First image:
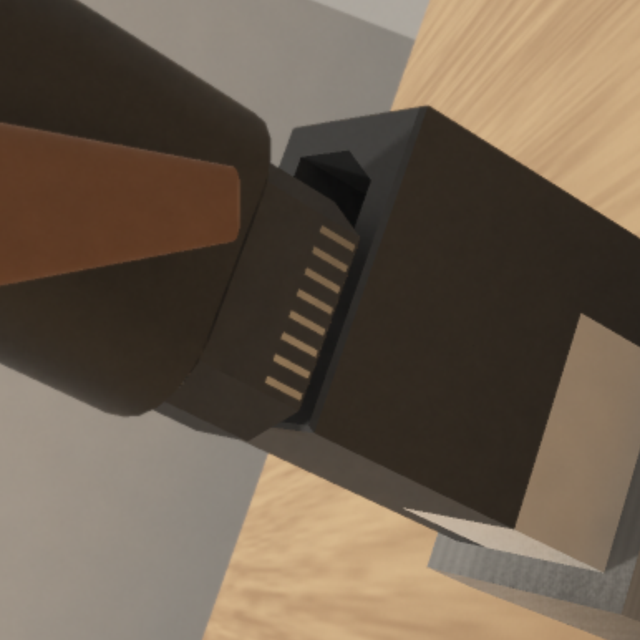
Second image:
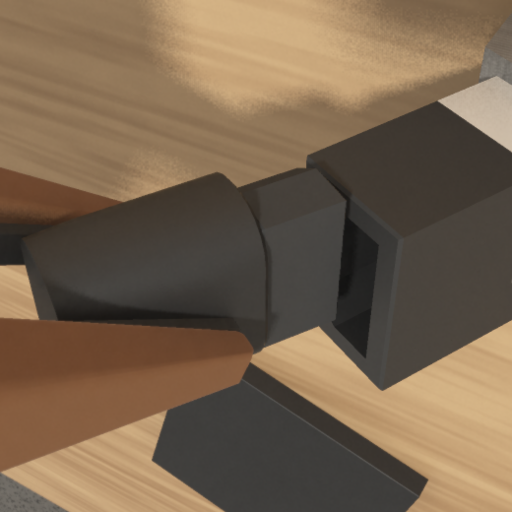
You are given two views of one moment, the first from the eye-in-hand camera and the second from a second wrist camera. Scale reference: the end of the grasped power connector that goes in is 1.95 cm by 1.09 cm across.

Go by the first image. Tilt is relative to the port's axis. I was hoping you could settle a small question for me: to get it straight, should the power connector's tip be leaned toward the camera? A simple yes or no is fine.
Yes
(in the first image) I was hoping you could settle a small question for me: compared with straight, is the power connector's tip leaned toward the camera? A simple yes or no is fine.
No
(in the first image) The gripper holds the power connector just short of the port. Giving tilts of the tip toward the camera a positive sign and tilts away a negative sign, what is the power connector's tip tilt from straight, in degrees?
-5.6°
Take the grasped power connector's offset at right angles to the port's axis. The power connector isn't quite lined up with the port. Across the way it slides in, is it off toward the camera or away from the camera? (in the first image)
toward
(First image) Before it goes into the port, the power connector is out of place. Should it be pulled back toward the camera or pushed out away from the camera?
Pushed out
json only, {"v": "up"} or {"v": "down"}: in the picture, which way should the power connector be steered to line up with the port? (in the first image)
{"v": "up"}
